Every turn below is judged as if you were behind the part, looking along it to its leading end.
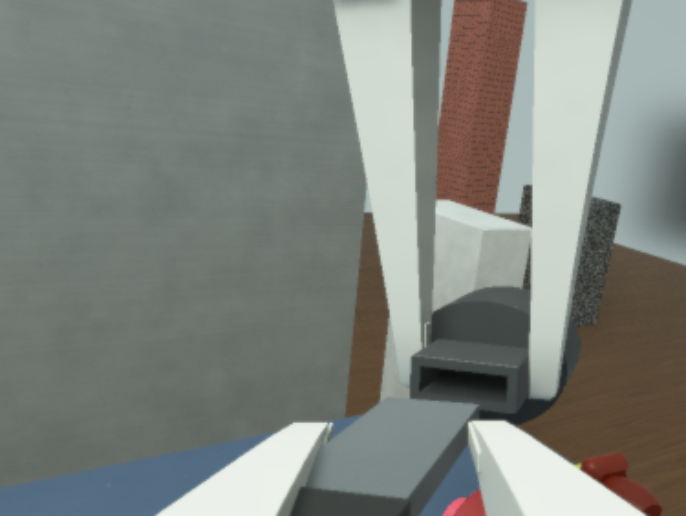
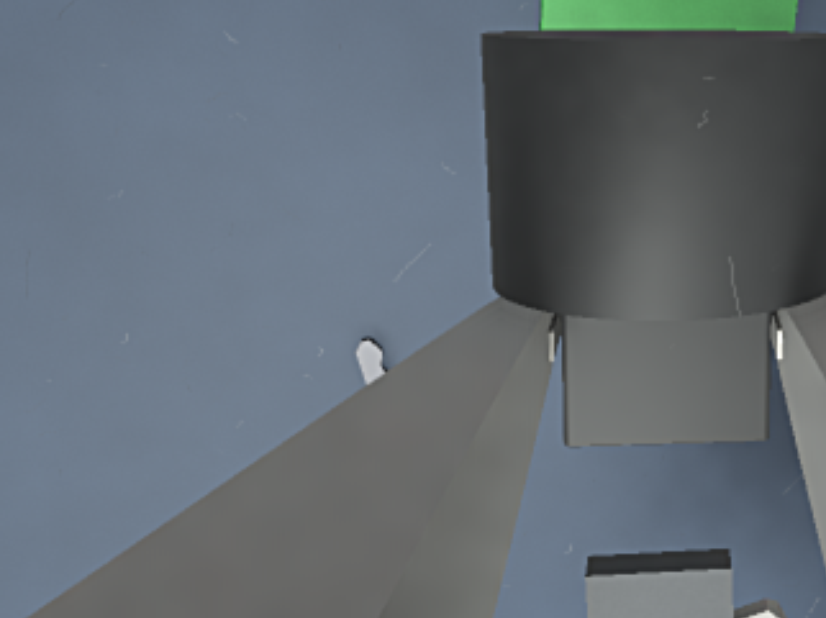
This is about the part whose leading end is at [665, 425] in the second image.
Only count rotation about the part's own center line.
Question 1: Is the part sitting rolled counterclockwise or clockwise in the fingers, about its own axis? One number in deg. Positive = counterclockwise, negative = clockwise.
2.3

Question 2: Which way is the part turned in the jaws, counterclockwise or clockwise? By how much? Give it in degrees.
2.3° counterclockwise
